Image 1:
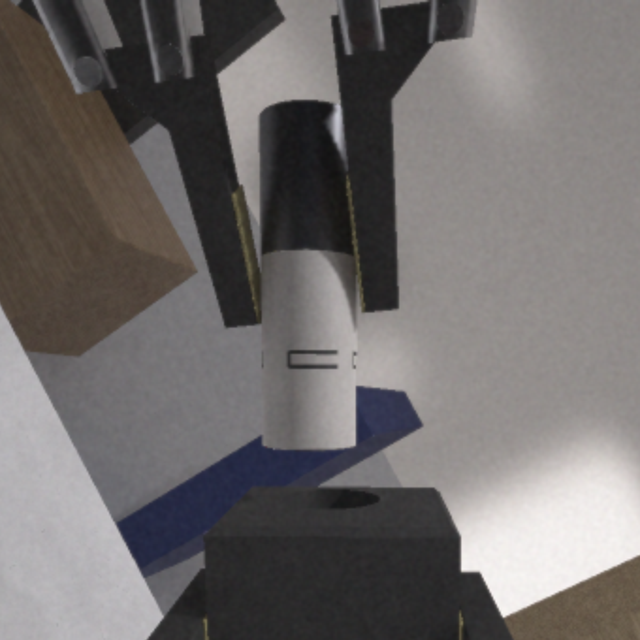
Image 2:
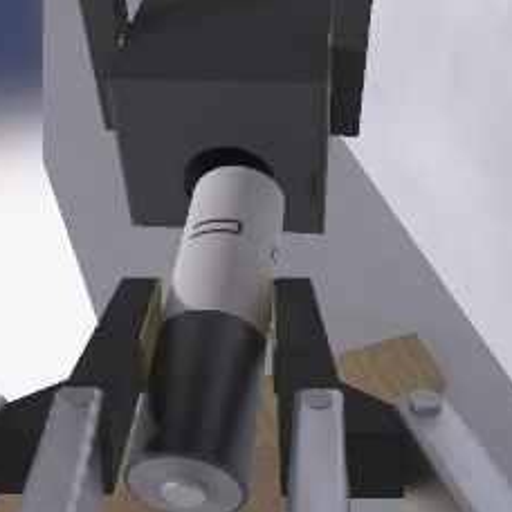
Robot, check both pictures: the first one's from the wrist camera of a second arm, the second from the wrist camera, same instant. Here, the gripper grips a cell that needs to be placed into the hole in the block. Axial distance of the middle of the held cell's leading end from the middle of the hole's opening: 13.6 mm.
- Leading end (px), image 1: [309, 446]
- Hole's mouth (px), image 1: [330, 498]
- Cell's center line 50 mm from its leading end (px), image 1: [308, 216]
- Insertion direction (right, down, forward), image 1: [0.00, 0.99, 0.17]
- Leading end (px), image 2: [239, 199]
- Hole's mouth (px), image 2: [229, 184]
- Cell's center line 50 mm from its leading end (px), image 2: [204, 384]
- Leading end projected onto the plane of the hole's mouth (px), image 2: [245, 163]
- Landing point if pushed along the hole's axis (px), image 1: [310, 504]

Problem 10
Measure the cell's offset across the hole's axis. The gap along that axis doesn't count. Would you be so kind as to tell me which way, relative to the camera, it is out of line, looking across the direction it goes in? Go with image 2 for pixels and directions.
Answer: Toward the camera

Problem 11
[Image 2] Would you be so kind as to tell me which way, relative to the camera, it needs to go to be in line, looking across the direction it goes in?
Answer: Away from the camera

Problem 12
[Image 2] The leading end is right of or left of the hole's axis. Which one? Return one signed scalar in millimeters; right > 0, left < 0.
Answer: 2.8

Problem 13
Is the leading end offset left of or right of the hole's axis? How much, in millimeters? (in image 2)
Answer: Right, 2.8 mm

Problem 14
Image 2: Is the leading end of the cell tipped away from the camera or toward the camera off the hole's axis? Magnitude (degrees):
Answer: Toward, 1.4°

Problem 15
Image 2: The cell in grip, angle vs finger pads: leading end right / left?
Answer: Right

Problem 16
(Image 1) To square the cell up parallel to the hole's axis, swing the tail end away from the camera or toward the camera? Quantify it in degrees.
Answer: Toward, 1.3°
